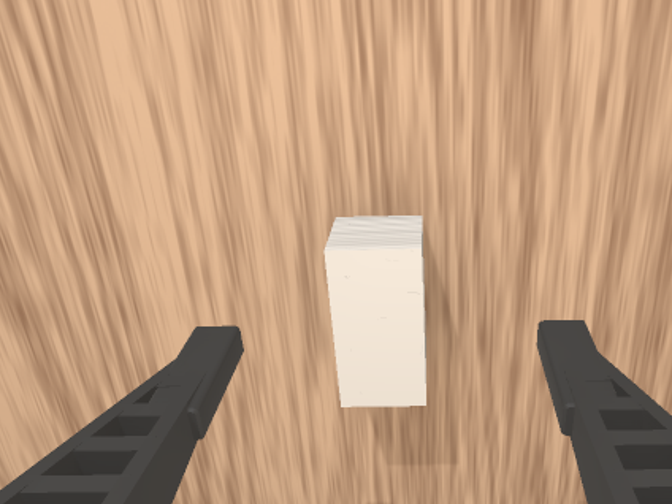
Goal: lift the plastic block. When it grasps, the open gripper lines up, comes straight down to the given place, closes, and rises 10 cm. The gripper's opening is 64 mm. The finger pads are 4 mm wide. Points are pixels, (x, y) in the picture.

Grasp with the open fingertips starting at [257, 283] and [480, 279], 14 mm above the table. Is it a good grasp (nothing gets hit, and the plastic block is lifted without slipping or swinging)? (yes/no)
yes
